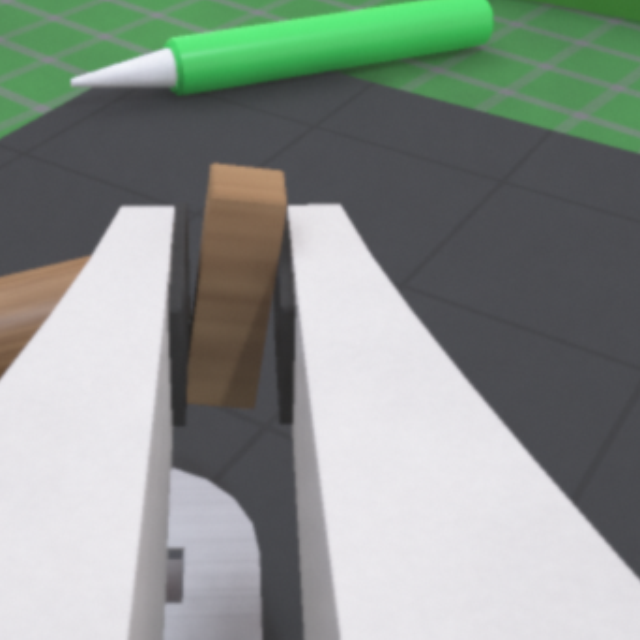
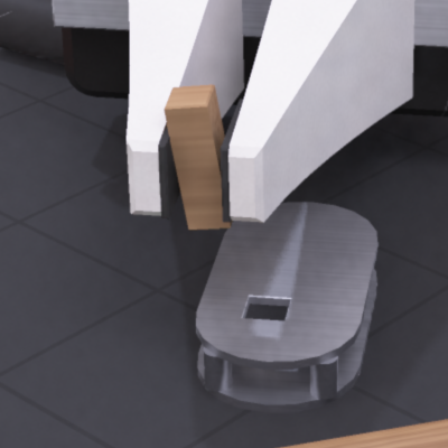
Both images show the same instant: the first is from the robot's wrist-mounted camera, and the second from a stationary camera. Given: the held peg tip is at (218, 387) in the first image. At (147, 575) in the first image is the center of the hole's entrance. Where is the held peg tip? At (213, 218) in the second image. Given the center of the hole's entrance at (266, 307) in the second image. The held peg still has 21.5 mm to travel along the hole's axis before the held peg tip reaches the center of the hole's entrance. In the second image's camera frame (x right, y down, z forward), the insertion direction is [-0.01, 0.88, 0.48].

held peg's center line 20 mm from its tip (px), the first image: (242, 224)
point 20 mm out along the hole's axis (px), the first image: (140, 436)
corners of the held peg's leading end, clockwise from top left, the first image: (185, 364), (252, 370), (254, 411), (183, 405)
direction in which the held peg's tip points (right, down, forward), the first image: [-0.14, 0.91, 0.39]
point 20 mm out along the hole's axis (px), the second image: (265, 212)
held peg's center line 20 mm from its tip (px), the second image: (194, 120)
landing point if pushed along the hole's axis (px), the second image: (217, 321)
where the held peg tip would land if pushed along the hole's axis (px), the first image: (220, 534)
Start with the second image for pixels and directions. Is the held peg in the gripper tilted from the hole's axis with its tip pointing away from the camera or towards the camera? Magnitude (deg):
away, 2°
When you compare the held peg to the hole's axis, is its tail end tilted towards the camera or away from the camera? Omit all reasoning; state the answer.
towards
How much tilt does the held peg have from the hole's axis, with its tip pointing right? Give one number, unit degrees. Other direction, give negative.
8
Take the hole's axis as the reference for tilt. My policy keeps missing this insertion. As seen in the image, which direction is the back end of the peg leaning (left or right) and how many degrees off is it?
Left, 8 degrees
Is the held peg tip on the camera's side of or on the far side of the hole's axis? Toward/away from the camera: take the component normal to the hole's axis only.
camera's side
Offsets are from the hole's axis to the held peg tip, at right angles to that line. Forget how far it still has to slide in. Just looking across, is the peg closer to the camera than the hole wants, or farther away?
closer
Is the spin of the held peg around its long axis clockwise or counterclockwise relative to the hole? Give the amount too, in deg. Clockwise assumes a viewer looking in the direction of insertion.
0°
